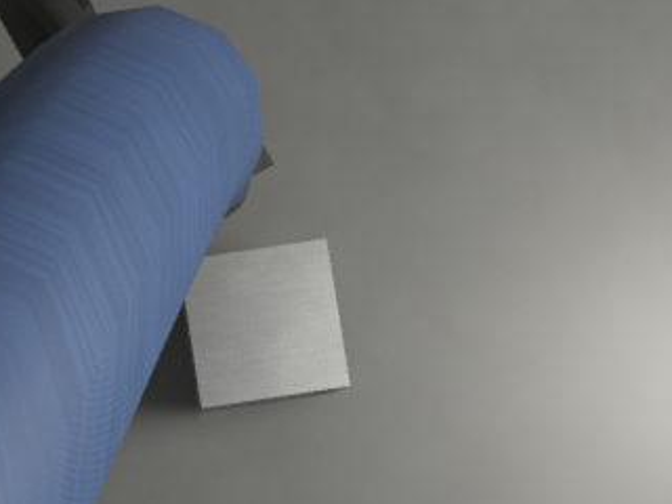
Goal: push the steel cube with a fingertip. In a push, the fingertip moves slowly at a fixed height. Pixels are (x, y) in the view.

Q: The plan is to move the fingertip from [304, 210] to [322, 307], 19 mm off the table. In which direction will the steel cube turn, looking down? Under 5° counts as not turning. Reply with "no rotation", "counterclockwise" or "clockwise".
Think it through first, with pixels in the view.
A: In the view, it goes mostly down.
The center of mass is at [259, 330].
The push's line passes right of the center of mass.
Pushing down, right of the center of mass, turns it clockwise.
Answer: clockwise
